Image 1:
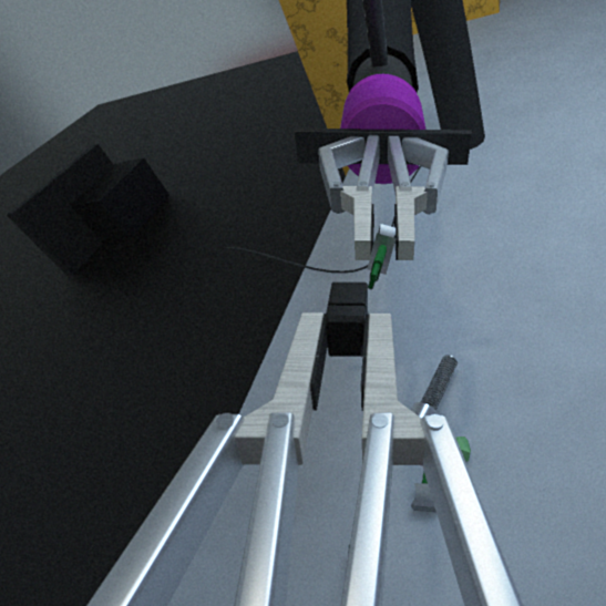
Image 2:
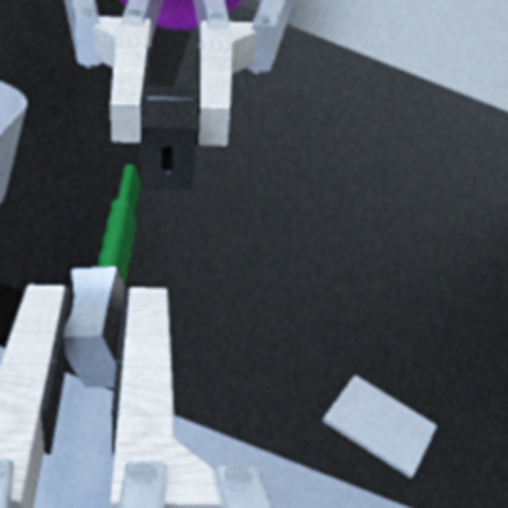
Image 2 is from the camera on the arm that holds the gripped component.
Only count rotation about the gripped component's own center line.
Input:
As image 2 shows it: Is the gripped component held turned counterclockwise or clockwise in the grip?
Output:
counterclockwise
